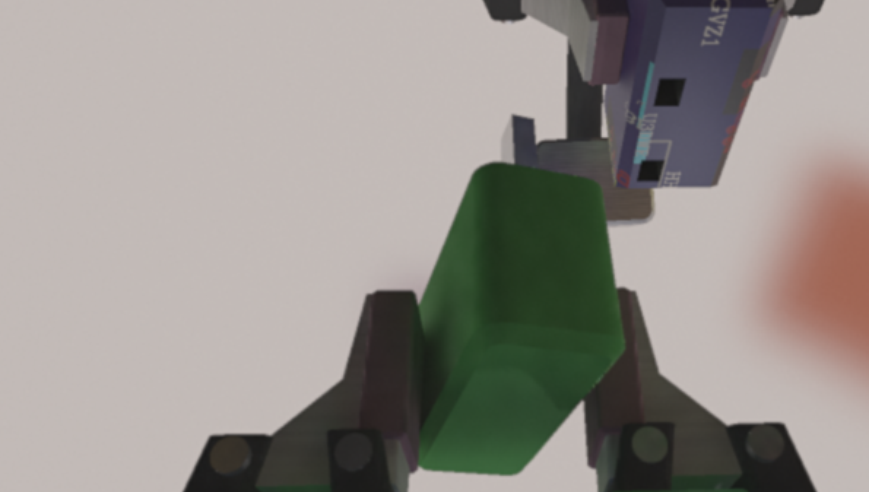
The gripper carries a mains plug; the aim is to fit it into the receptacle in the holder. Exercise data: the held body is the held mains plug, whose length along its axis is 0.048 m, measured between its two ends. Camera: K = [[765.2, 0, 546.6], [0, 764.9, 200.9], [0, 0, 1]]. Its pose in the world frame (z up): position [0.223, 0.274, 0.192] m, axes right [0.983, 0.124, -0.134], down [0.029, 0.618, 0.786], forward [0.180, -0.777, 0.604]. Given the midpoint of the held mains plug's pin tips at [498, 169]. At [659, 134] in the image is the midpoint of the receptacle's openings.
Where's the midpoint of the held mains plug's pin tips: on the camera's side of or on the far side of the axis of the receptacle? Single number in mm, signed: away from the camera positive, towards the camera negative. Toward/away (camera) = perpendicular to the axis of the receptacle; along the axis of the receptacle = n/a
-4.3
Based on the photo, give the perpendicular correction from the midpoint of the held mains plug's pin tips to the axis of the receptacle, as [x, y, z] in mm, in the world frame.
[30.2, 2.1, -3.2]
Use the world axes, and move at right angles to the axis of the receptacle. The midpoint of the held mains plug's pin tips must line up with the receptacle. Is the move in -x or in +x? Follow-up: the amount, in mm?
+x, 30.2 mm
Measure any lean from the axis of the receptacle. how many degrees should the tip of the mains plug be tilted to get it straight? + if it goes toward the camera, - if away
+3°
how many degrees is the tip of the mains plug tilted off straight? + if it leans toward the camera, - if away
-3°
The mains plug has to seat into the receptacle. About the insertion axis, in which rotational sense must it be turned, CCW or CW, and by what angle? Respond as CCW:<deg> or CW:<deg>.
CCW:17
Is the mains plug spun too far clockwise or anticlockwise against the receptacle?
clockwise
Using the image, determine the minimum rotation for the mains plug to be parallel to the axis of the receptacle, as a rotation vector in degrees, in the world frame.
[3, 0, 0]
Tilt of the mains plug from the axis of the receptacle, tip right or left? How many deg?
left, 1°
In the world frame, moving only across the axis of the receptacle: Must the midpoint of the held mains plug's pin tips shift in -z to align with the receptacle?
yes
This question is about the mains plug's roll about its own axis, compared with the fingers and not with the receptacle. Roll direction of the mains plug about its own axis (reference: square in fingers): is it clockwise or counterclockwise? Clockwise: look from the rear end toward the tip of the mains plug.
clockwise
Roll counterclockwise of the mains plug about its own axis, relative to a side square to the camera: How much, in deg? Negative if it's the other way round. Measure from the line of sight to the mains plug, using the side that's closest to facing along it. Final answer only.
-18
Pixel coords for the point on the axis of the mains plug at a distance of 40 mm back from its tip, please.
[504, 371]
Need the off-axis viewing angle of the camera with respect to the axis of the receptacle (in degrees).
49°
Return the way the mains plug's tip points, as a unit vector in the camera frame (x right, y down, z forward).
[-0.06, -0.77, 0.64]
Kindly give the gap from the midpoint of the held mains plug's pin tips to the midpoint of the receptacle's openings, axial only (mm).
8.2 mm
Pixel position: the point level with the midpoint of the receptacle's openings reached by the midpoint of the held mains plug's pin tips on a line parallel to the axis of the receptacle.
[498, 135]
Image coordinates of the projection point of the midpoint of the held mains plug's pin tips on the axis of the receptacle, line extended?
[665, 167]
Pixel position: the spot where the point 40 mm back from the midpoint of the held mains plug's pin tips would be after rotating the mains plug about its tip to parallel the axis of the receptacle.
[500, 377]
